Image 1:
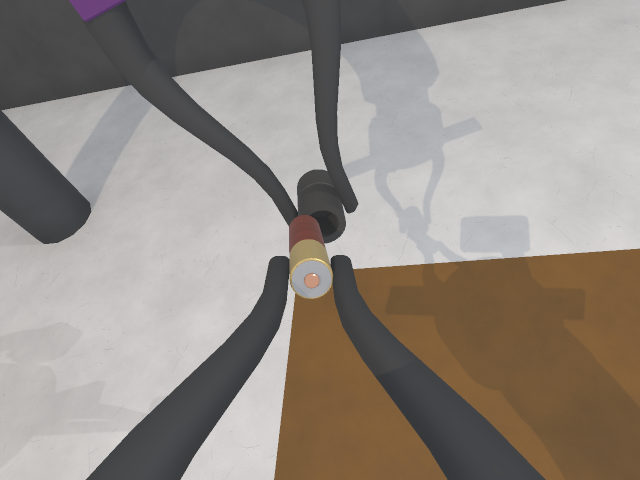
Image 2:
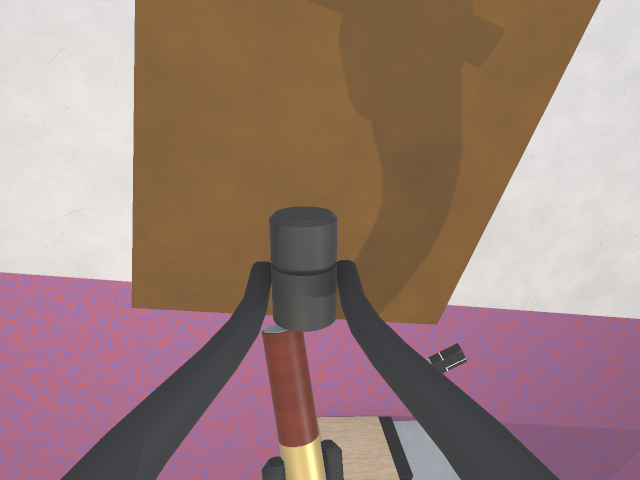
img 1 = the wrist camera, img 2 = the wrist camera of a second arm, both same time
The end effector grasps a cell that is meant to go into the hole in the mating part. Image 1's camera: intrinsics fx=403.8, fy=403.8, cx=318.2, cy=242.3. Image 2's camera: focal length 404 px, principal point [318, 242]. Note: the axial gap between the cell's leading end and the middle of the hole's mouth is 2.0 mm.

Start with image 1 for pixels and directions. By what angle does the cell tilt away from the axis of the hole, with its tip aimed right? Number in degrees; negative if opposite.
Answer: -2
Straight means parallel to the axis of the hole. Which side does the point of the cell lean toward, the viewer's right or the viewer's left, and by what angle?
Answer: The viewer's left, 2°
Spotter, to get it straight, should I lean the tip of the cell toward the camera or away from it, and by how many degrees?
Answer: Toward the camera, 19°
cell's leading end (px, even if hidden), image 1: [304, 229]
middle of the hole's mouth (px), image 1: [322, 224]
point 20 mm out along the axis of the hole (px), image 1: [327, 261]
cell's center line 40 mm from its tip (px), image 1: [310, 273]
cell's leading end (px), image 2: [281, 327]
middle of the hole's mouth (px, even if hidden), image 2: [304, 315]
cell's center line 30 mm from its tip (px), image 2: [299, 442]
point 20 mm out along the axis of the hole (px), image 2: [305, 380]
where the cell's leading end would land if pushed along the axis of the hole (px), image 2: [281, 320]
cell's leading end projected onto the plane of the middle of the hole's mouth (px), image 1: [304, 226]
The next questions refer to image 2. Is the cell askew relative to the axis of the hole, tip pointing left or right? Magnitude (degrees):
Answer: left, 7 deg
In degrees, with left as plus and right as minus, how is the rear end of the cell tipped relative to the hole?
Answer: -7°
